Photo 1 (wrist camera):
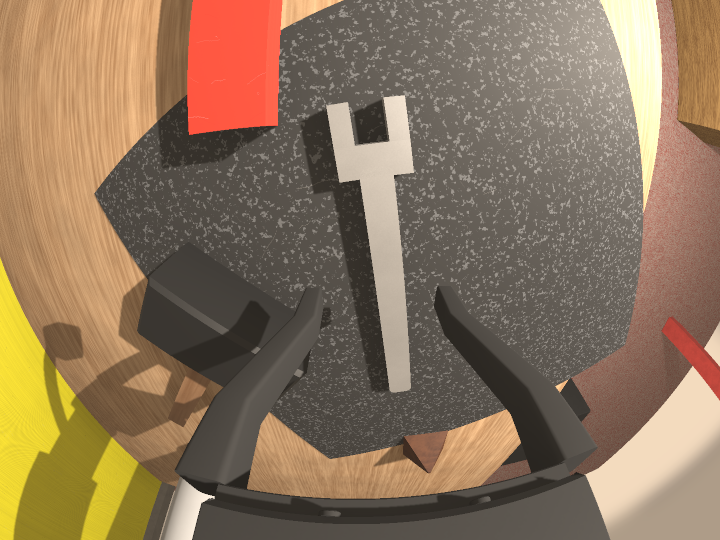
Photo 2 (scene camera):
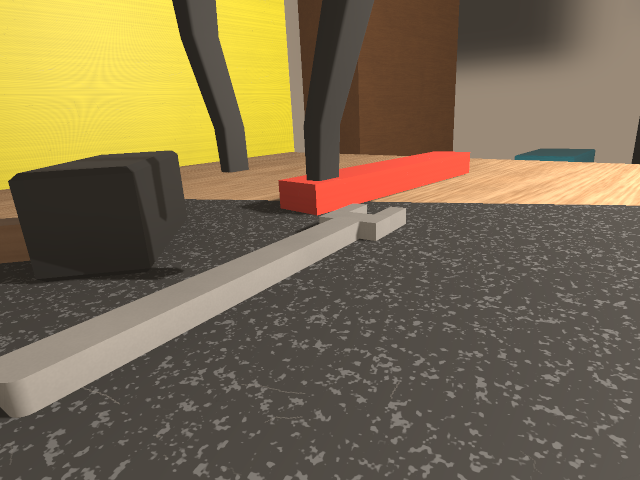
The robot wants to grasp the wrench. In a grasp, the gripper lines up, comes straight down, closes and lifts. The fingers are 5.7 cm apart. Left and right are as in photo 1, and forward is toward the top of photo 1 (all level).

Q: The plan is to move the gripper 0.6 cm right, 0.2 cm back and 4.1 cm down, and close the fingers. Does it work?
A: Yes.
